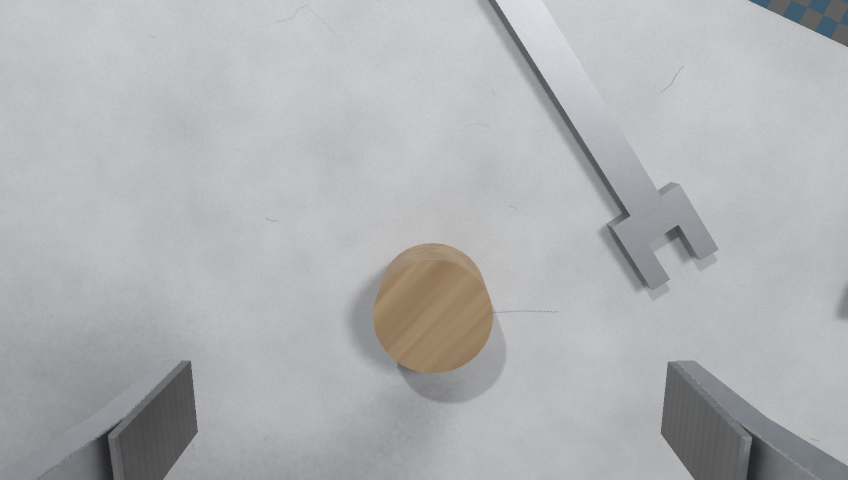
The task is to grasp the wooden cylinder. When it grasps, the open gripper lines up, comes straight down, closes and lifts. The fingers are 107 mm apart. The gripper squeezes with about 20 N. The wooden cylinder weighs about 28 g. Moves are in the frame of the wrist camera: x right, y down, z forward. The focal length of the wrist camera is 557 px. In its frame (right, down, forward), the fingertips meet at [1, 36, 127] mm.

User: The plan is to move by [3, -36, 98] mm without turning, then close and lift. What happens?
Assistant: A finger catches its edge, and pushes it aside.

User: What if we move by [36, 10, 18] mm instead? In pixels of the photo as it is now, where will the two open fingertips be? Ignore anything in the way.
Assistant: [360, 415] and [770, 416]

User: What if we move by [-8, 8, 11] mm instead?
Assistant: [182, 417] and [613, 419]
